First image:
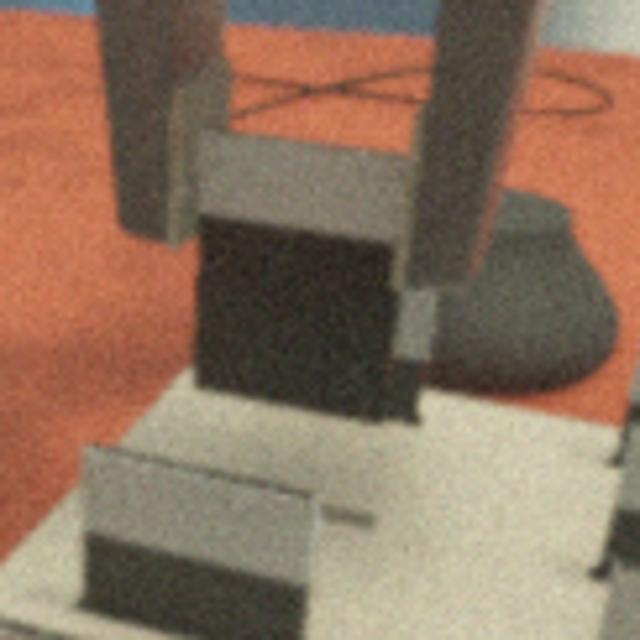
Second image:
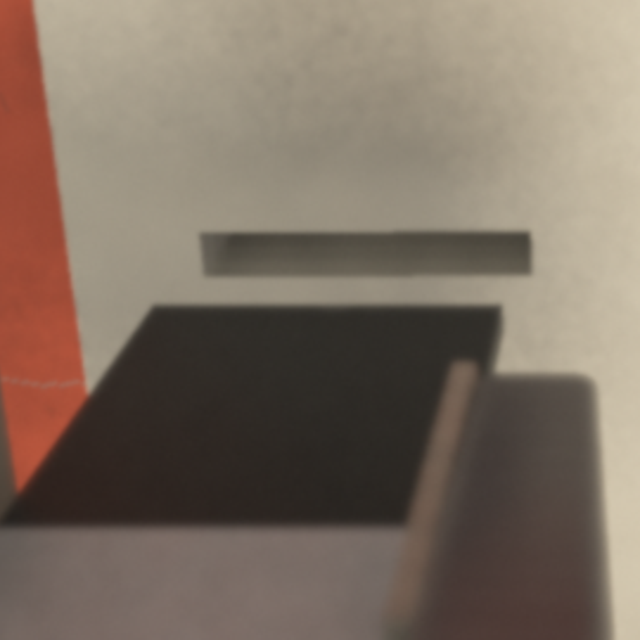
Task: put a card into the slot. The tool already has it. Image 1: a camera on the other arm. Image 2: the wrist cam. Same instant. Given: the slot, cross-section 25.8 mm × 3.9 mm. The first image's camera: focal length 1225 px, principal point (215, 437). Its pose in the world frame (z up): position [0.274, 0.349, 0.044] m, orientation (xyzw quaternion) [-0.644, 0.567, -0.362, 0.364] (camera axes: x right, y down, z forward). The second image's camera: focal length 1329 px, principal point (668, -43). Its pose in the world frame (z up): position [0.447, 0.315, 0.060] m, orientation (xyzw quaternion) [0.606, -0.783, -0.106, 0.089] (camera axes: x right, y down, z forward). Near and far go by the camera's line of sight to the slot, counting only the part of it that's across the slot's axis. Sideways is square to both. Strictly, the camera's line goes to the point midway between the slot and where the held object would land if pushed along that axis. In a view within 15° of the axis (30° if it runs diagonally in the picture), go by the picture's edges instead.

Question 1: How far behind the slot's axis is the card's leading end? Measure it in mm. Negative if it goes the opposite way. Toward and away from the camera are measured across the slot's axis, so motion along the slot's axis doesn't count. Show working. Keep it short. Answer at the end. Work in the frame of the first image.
The first image: leading end at (287, 405), slot at (273, 499)
The second image: leading end at (329, 316), slot at (366, 254)
Let g be the gap along the axis, d the offset away from the first image's camera, and s the offset to the right in the first image
s ≈ 0.6 mm
In the first image it looks 11.4 mm out along the axis: 0.86 g + 0.51 d = 11.4
In the second image it looks 4.7 mm out along the axis: 0.51 g - 0.67 d - 0.54 s = 4.7
Solving: g = 12.2 mm, d = 1.8 mm
Answer: 1.8

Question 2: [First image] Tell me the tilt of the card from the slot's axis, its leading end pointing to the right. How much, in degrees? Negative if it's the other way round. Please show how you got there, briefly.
Leading end at (287, 405)
30 mm back along its center line: (307, 160)
If it were straight, that would be at (310, 160)
The difference has a component of 2.4 px to the left
At about 9.25 px/mm, that's 2.4 / 9.25 = 0.3 mm
Its rear end leans asin(0.3 / 30) = 1° that way, so its leading end points to the right
Answer: 1

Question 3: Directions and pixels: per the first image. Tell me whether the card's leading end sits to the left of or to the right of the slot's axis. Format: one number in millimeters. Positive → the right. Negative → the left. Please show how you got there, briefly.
Leading end at (287, 405), slot at (273, 499)
Gap along the axis ≈ 12.2 mm
Pushed straight in, it lands at (279, 492)
Its miss has a component of 4.7 px to the right
Scale that way ≈ 8.08 px/mm
Offset = 4.7 / 8.08 = 0.6 mm
Answer: 0.6
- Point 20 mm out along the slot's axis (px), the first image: (287, 352)
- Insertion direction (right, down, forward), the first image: [-0.05, 0.88, 0.47]
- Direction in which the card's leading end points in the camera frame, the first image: [-0.05, 0.88, 0.47]
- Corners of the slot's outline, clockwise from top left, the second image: (198, 232), (531, 231), (532, 276), (203, 277)
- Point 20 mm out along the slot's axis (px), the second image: (301, 407)
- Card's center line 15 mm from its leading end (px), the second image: (266, 453)
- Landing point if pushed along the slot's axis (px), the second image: (366, 232)

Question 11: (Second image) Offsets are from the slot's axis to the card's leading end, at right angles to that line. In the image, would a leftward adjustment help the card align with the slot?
No
